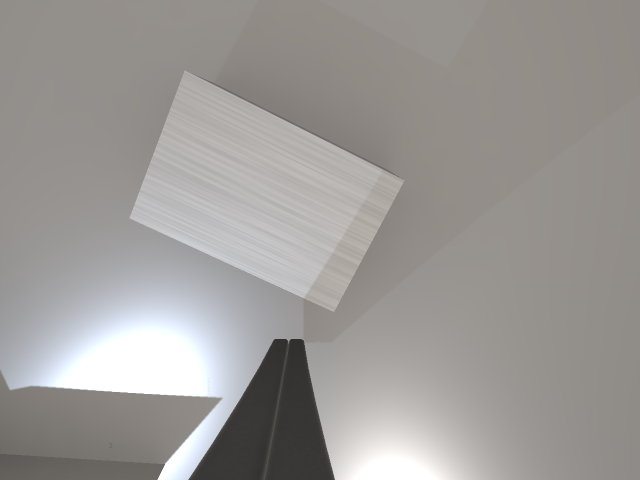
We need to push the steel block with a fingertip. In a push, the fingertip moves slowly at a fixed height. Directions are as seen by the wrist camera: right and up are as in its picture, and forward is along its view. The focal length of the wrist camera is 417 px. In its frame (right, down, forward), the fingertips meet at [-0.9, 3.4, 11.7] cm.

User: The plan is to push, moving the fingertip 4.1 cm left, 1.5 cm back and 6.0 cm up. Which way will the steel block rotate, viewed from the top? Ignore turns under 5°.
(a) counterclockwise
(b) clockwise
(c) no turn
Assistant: b
